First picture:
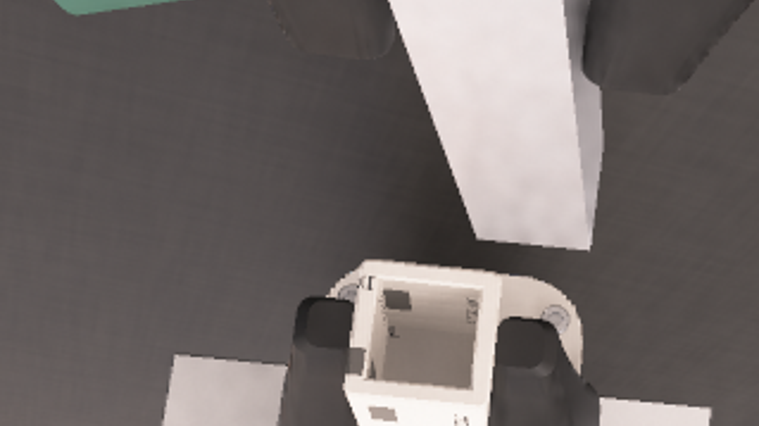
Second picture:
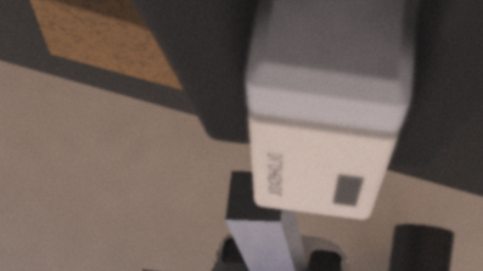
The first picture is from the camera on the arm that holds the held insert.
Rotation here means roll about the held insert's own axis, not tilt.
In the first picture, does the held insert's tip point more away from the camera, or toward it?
Away
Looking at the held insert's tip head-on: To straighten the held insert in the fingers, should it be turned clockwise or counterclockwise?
Clockwise
